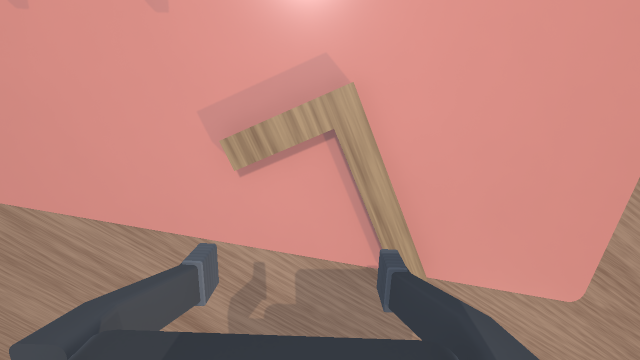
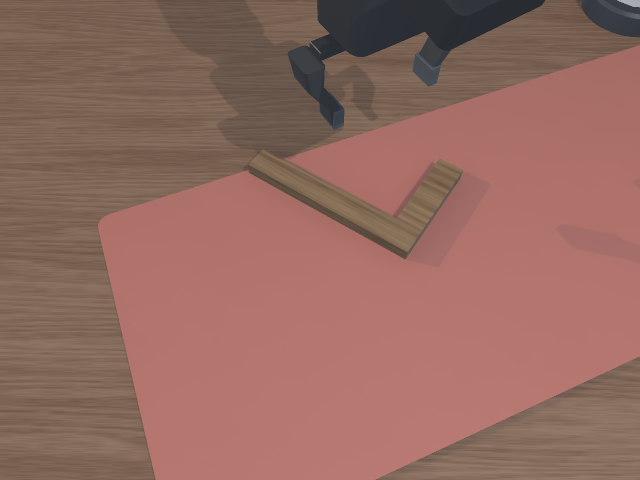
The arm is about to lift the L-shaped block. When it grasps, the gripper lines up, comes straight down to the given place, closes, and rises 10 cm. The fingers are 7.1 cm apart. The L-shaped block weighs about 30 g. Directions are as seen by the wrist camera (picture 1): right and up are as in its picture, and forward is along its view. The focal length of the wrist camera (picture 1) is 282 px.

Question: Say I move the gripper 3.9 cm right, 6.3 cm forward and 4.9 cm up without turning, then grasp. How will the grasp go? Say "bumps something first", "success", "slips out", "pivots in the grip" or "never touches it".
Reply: success

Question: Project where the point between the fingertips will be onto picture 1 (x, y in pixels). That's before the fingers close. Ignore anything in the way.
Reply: (363, 163)

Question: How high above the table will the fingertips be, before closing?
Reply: 0.5 cm

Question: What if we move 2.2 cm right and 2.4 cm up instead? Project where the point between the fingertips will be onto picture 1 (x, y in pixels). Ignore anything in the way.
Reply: (347, 212)

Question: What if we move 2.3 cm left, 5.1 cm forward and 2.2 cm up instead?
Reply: (268, 206)

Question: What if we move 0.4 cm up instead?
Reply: (297, 256)
